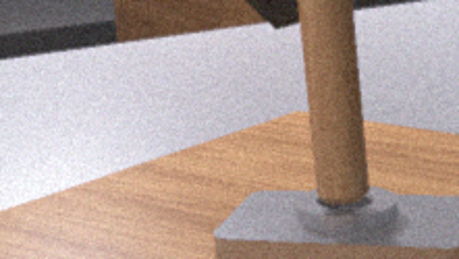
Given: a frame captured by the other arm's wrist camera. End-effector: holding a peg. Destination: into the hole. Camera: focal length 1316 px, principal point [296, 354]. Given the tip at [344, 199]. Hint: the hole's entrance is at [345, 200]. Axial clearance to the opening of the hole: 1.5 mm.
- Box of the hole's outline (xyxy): [319, 192, 372, 208]
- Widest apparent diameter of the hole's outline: 54 px
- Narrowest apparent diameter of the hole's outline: 16 px
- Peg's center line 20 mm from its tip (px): [335, 106]
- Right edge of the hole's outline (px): [372, 199]
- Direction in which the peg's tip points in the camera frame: [0.11, 0.93, 0.35]
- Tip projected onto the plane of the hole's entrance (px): [344, 206]
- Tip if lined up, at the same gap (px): [345, 193]
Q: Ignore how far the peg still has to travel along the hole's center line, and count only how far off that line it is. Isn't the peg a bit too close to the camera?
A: Yes
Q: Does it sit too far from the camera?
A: No.
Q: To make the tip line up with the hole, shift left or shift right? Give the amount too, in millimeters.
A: 0.4 mm right
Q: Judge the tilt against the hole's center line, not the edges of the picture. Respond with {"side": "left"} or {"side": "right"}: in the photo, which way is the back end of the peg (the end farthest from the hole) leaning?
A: {"side": "left"}
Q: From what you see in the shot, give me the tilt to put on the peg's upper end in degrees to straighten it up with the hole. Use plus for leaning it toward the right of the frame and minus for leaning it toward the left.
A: 4°
